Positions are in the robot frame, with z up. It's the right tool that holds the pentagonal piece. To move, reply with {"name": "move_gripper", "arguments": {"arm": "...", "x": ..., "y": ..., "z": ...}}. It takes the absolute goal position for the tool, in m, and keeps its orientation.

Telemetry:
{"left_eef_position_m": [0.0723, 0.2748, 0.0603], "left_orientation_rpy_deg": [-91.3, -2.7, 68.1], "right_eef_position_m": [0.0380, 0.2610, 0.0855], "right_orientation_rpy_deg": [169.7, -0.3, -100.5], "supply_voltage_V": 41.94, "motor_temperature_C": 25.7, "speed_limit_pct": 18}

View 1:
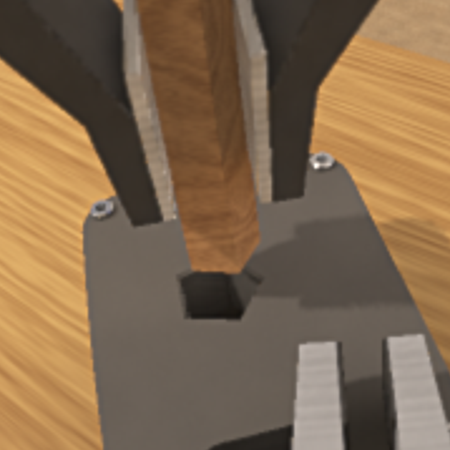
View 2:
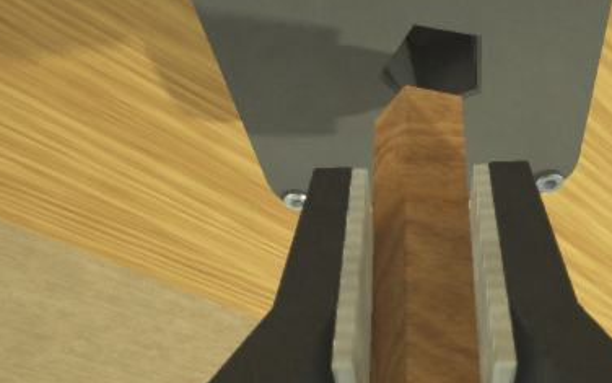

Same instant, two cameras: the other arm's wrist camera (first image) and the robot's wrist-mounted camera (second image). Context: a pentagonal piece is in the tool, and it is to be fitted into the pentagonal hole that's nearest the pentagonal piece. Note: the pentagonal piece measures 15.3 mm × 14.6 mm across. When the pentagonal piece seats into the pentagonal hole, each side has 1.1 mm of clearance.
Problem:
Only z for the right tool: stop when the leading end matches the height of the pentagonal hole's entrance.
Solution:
{"name": "move_gripper", "arguments": {"arm": "right", "x": 0.0380, "y": 0.2610, "z": 0.0751}}
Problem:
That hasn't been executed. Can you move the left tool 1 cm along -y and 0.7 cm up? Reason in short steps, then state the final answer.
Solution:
Now at [0.0723, 0.2748, 0.0603]
Move by [0.0000, -0.0100, 0.0070]
x: 0.0723 + 0.0000 = 0.0723
y: 0.2748 - 0.0100 = 0.2648
z: 0.0603 + 0.0070 = 0.0673
Answer: {"name": "move_gripper", "arguments": {"arm": "left", "x": 0.0723, "y": 0.2648, "z": 0.0673}}
